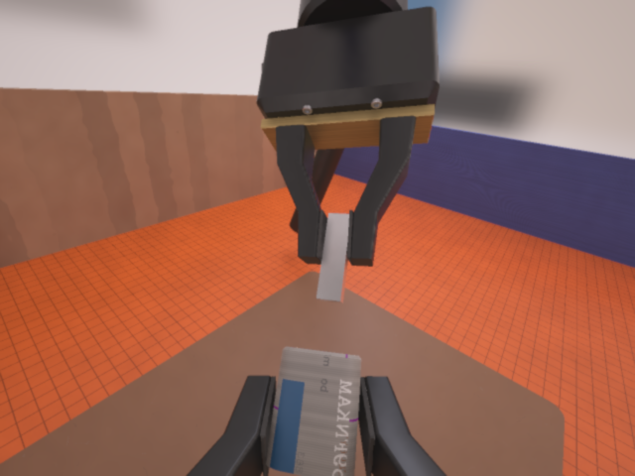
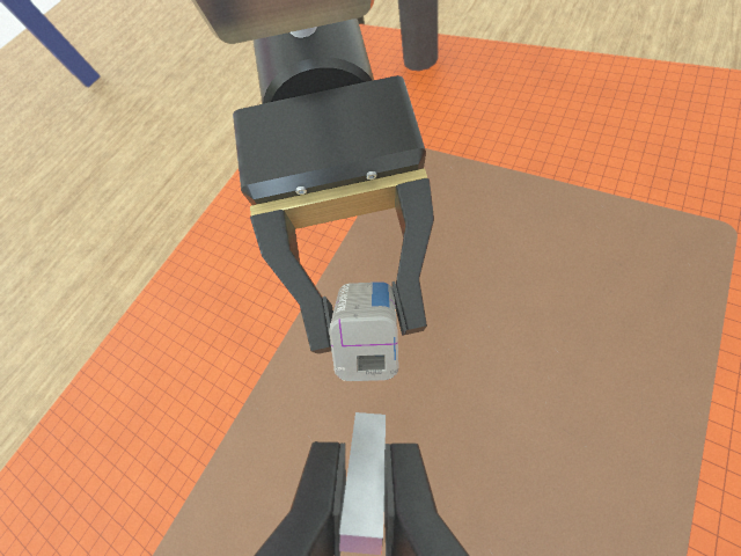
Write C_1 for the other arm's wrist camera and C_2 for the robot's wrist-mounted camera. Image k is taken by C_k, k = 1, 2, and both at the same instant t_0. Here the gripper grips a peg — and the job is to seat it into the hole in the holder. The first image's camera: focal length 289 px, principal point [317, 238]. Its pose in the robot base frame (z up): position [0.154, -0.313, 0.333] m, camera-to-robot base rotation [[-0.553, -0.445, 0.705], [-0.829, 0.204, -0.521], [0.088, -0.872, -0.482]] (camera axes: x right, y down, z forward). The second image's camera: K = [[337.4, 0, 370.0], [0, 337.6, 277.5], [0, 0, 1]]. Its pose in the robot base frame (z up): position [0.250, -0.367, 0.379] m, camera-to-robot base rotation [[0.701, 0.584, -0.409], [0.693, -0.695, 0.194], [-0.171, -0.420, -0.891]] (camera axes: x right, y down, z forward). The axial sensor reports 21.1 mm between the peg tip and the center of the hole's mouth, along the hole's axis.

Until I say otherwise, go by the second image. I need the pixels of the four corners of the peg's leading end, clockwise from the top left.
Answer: [355, 411], [385, 414], [384, 429], [355, 426]
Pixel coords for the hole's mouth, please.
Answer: [370, 363]
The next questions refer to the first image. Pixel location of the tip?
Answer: [329, 301]
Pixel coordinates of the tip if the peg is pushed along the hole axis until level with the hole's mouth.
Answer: [324, 351]
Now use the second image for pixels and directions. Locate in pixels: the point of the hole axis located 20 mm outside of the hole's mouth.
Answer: [369, 399]
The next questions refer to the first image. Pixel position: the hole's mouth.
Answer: [320, 350]
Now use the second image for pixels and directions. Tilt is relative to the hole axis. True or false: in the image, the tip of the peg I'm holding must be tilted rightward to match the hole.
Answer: False
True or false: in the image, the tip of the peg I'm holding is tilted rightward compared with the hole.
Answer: True
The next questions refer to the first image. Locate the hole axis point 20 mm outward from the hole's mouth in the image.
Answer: [326, 299]
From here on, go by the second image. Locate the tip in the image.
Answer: [370, 420]
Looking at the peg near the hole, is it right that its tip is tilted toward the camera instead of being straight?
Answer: No
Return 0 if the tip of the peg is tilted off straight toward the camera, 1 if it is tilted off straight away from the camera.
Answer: 1
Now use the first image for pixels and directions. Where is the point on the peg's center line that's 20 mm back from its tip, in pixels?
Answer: [335, 258]
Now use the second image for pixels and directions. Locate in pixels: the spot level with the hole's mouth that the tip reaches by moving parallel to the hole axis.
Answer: [371, 381]
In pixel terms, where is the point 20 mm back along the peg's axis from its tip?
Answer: [366, 469]
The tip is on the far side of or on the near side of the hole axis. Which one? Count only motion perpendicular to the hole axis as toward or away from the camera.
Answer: far side
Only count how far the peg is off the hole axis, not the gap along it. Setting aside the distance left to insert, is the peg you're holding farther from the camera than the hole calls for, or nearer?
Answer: Farther
